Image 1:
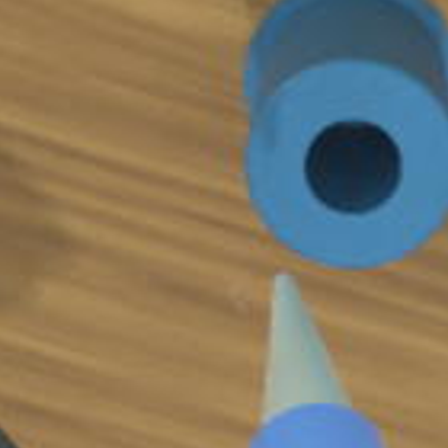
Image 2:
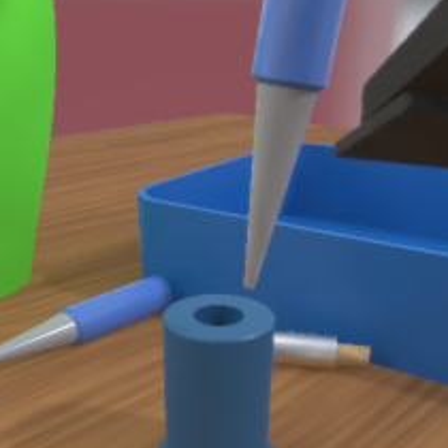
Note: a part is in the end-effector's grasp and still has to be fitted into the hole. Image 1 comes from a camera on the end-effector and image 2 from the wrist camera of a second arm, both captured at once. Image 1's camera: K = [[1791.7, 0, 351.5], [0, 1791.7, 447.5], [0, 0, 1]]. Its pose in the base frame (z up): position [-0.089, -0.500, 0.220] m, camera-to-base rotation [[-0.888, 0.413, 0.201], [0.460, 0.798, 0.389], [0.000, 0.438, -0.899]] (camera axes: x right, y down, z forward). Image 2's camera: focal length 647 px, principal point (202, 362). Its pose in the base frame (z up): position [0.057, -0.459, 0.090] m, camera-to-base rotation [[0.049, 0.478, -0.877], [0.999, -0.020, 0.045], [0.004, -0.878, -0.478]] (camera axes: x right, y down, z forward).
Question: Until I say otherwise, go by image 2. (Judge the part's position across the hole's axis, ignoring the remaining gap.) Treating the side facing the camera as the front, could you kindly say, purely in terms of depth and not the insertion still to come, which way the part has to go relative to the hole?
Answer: Toward the back

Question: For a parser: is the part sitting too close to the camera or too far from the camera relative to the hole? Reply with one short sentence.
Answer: It is too close to the camera.

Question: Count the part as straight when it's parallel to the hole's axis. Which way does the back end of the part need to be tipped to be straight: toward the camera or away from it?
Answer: The back end needs to be tipped toward the camera.

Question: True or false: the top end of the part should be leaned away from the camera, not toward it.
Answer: False
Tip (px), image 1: (283, 281)
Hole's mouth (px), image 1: (353, 167)
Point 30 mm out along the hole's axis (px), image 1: (353, 265)
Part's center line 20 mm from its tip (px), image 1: (300, 378)
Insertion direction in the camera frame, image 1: [0.00, -0.44, 0.90]
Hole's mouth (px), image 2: (218, 315)
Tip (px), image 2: (249, 286)
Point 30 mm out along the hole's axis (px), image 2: (221, 163)
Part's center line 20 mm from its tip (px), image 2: (270, 174)
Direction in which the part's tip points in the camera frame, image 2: [-0.15, 0.89, 0.42]
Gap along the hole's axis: 10.3 mm
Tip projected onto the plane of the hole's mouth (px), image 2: (247, 337)
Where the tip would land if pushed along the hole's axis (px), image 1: (286, 247)
